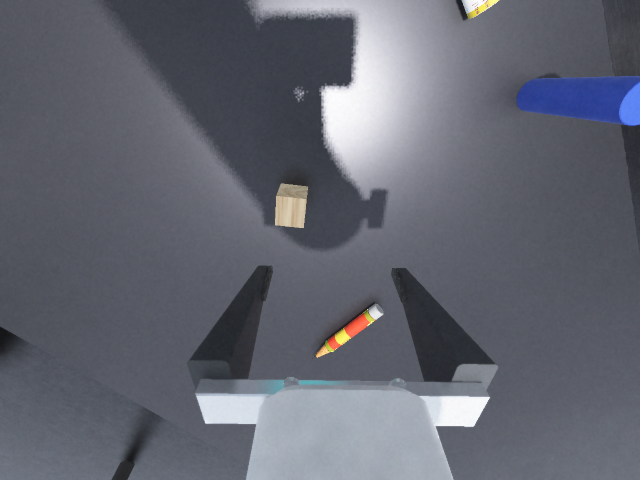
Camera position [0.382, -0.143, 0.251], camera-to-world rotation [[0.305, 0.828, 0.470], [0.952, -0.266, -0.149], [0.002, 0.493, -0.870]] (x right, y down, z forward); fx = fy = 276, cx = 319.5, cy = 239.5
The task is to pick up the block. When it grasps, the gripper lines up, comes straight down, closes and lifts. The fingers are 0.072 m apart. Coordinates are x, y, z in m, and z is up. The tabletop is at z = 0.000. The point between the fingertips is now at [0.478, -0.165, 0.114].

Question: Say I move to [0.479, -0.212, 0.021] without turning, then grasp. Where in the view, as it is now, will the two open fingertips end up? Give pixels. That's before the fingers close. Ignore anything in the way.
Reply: [241, 223] and [319, 225]

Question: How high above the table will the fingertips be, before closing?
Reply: 0.021 m

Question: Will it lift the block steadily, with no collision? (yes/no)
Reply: no

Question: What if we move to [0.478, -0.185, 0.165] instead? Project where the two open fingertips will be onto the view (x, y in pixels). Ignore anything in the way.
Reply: [217, 344] and [374, 346]

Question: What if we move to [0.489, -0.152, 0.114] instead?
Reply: [299, 277] and [415, 279]

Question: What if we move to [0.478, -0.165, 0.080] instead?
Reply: [279, 240] and [380, 242]

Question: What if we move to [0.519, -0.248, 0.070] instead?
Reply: [210, 299] and [294, 301]

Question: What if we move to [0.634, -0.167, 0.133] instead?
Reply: [341, 431] and [429, 432]

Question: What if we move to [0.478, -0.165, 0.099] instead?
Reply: [276, 255] and [386, 257]

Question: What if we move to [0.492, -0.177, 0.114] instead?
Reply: [264, 290] and [377, 292]

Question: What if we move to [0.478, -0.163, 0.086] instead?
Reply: [282, 243] and [385, 245]
